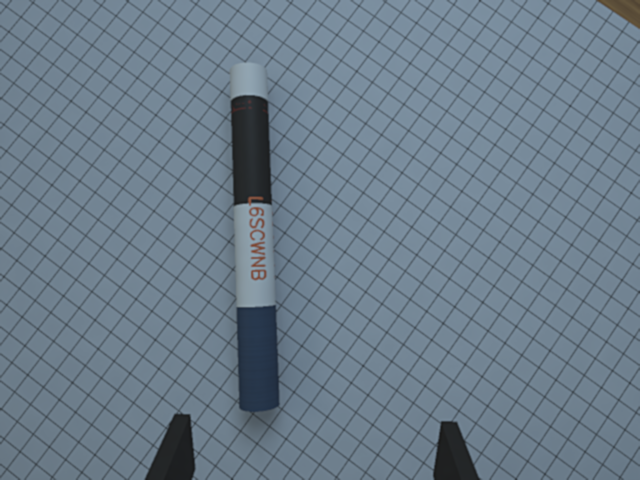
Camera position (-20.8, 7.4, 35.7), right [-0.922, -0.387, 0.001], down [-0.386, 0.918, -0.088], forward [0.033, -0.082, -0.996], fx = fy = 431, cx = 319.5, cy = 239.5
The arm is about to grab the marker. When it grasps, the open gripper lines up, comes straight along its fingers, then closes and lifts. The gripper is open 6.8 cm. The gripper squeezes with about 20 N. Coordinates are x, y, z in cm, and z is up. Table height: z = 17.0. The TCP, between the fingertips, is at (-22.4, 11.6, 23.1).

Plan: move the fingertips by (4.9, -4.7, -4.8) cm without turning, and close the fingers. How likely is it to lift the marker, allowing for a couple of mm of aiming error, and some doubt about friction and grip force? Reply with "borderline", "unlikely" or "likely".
borderline

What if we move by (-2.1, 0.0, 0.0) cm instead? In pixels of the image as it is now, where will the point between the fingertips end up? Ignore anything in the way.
(383, 472)

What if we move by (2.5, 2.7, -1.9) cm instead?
(210, 468)

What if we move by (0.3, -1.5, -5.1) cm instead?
(325, 355)

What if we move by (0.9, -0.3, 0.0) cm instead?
(288, 419)

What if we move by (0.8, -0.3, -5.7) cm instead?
(301, 376)

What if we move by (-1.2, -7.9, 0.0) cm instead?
(457, 202)

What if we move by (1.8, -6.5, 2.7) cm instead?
(348, 188)

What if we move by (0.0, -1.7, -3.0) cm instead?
(334, 364)
